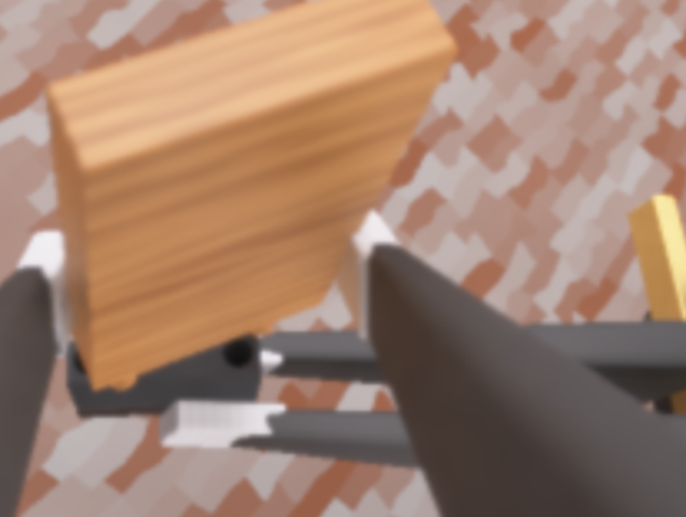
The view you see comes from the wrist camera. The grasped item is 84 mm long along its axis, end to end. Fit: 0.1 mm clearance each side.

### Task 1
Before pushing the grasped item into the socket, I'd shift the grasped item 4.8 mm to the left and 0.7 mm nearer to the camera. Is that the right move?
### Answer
Not yet. Swing the grasped item's tail end 4° to the left, pivoting on its tip. Roll it 20° clockwise, as seen from its tail end. Then make that move, and push it straight in.
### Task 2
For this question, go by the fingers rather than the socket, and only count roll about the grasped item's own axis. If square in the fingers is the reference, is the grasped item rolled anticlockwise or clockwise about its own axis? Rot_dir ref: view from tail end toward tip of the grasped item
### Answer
Anticlockwise
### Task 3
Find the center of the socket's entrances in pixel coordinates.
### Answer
(163, 356)
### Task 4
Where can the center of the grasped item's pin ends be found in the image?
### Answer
(190, 349)
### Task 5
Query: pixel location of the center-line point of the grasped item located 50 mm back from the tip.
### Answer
(219, 222)
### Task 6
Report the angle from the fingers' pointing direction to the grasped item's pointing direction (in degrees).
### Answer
41°
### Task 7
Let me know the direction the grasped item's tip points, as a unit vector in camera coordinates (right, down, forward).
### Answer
[-0.05, 0.37, 0.93]
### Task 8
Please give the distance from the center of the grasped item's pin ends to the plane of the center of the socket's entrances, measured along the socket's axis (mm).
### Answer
1.2 mm
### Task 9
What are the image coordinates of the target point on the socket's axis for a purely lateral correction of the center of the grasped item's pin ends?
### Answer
(163, 354)
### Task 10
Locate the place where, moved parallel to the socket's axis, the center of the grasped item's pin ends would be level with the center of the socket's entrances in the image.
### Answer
(190, 351)
